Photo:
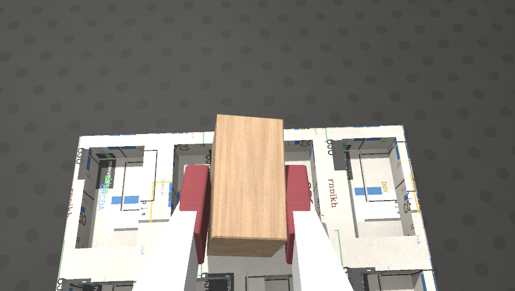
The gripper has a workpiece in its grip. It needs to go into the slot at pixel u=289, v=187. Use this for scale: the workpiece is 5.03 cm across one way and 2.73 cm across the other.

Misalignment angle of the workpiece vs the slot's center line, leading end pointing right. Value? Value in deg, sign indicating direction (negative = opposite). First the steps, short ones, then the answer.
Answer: Leading end at (239, 199)
30 mm back along its center line: (250, 174)
If it were straight, that would be at (237, 177)
The difference has a component of 12.5 px right
At about 2.62 px/mm, that's 12.5 / 2.62 = 4.8 mm
Its top leans asin(4.8 / 30) = 9° that way, so its leading end points left
Answer: -9
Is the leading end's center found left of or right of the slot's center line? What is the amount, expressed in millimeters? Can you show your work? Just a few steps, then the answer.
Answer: Leading end at (239, 199), slot at (289, 187)
Gap along the axis ≈ 15.2 mm
Pushed straight in, it lands at (240, 208)
Its miss has a component of 46.3 px left
Scale that way ≈ 2.05 px/mm
Offset = 46.3 / 2.05 = 22.6 mm
Answer: left, 22.6 mm
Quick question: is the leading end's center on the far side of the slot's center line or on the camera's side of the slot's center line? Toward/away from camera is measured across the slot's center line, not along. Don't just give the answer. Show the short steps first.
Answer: Leading end at (239, 199), slot at (289, 187)
Gap along the axis ≈ 15.2 mm
Pushed straight in, it lands at (240, 208)
Its miss has a component of 25.0 px towards the camera
Scale that way ≈ 1.98 px/mm
Offset = 25.0 / 1.98 = 12.6 mm
Answer: camera's side
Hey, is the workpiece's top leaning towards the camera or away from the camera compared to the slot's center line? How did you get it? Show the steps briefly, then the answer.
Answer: Leading end at (239, 199)
30 mm back along its center line: (250, 174)
If it were straight, that would be at (237, 177)
The difference has a component of 4.5 px away from the camera
At about 2.47 px/mm, that's 4.5 / 2.47 = 1.8 mm
Its top leans asin(1.8 / 30) = 3° that way, so its leading end points towards the camera
Answer: away
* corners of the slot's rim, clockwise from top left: (258, 141), (312, 139), (323, 239), (262, 241)
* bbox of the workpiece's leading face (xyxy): [207, 148, 269, 256]
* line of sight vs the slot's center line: 19 degrees
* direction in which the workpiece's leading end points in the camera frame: [-0.16, 0.45, 0.88]
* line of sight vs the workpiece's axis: 21 degrees
